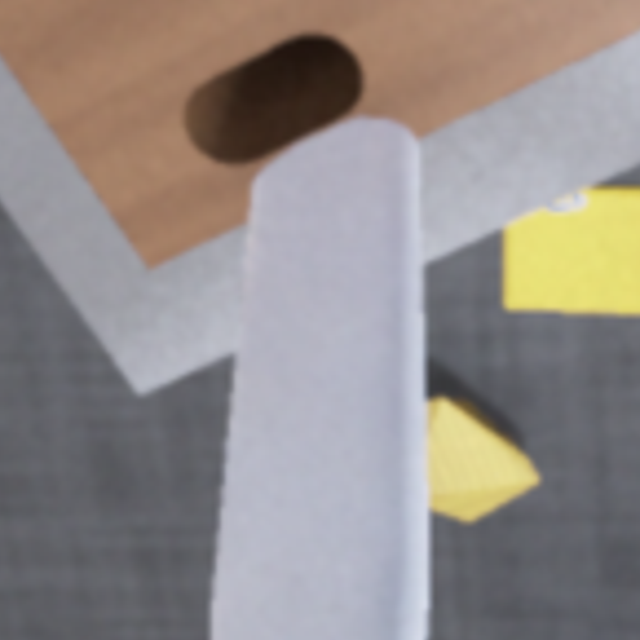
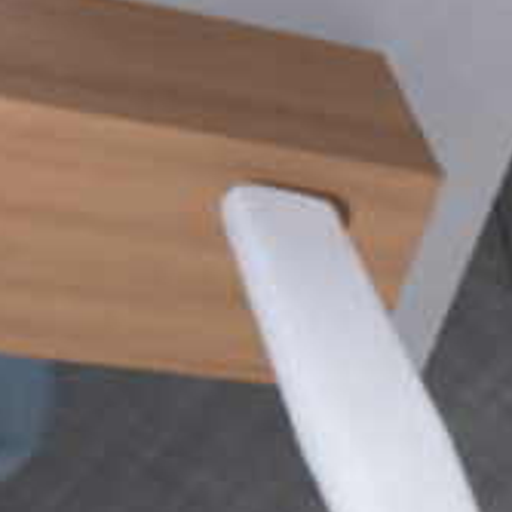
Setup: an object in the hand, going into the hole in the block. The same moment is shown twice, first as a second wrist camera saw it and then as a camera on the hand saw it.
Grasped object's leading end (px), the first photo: (335,148)
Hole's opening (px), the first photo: (272,100)
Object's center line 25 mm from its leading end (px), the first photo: (329,314)
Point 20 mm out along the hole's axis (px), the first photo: (241,200)
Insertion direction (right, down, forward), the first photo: [0.13, -0.47, 0.87]
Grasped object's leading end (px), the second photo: (274,203)
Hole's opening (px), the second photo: (288,214)
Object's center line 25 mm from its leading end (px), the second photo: (312,292)
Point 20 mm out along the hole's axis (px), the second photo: (316,299)
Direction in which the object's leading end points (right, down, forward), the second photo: [-0.28, -0.38, 0.88]
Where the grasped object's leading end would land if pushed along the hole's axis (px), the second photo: (267,180)
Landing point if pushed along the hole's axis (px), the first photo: (342,120)

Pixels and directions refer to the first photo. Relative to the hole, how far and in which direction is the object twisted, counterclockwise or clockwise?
It's twisted 2.8° clockwise.

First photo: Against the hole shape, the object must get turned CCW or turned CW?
CCW

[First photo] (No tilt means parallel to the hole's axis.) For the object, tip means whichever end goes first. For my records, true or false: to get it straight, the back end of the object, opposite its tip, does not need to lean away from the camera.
True

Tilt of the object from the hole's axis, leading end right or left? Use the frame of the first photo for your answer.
Left

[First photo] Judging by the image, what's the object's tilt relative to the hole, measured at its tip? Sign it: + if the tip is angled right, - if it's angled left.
-6.1°

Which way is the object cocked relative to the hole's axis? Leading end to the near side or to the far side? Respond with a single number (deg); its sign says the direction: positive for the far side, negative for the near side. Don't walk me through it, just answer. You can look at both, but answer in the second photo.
6.9

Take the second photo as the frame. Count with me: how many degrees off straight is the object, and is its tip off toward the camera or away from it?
6.9 degrees, away from the camera.
